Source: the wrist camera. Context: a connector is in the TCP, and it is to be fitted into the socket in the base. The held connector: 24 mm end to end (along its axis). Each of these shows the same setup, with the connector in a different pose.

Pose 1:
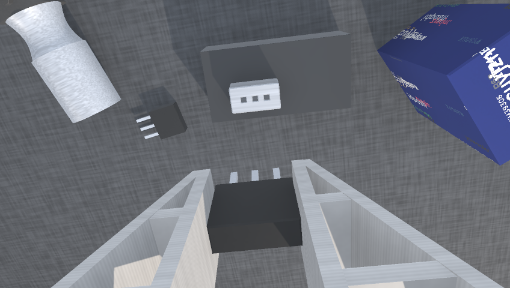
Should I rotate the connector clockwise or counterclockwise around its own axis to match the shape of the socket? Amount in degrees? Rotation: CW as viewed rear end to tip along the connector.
0 degrees
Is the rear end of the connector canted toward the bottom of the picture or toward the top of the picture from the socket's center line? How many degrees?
0 degrees
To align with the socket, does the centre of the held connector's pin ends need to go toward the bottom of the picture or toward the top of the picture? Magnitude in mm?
0 mm
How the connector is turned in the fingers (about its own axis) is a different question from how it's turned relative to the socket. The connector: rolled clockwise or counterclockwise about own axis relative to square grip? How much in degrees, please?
0 degrees
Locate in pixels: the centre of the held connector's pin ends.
[255, 172]

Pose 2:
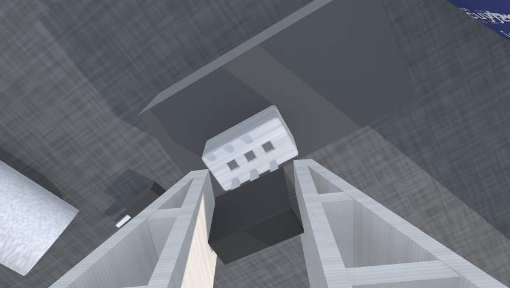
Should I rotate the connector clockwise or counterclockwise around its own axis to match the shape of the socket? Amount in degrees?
counterclockwise, 2 degrees
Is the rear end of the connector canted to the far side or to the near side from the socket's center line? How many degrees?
0 degrees
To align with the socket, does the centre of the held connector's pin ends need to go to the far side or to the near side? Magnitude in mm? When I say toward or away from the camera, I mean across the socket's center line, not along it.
near side, 2 mm
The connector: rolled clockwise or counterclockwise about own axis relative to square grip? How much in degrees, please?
counterclockwise, 21 degrees
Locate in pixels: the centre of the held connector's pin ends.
[254, 171]

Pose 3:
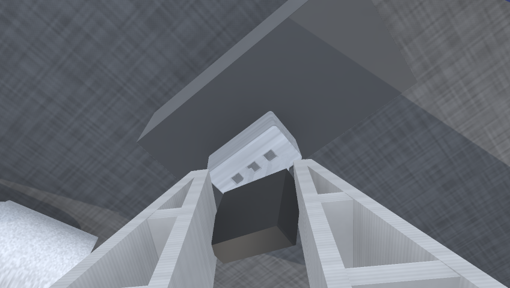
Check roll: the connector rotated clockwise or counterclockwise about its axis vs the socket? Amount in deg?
clockwise, 5 degrees
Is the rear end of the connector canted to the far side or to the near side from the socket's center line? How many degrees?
far side, 7 degrees
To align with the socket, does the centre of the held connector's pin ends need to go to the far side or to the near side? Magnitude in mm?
far side, 2 mm
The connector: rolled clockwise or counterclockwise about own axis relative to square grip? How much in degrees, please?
counterclockwise, 28 degrees
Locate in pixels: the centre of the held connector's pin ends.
[267, 163]

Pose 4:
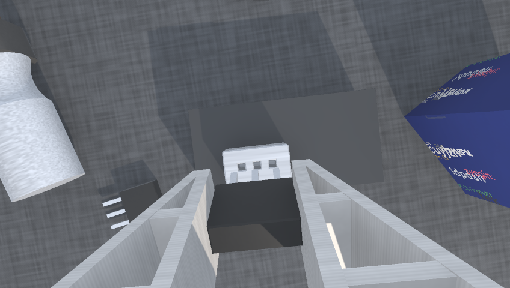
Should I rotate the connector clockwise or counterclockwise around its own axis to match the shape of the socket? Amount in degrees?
0 degrees
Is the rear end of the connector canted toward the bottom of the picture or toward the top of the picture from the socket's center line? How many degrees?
down, 20 degrees
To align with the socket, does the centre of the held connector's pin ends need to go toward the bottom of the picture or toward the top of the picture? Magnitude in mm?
down, 2 mm
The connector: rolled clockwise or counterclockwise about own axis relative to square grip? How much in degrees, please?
0 degrees
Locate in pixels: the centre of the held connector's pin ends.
[255, 172]

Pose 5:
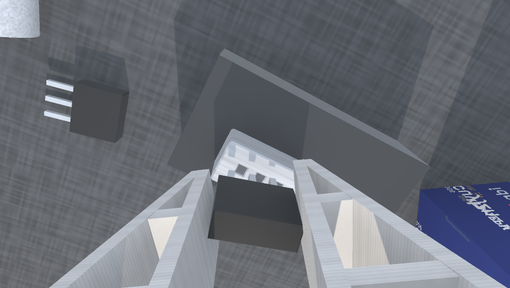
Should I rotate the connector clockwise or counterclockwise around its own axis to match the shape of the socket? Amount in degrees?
clockwise, 15 degrees
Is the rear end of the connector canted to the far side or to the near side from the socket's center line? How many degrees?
near side, 3 degrees
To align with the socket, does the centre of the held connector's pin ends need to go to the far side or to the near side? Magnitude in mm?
far side, 2 mm
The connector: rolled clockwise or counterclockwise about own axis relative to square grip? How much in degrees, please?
clockwise, 19 degrees
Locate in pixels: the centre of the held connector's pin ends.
[251, 177]
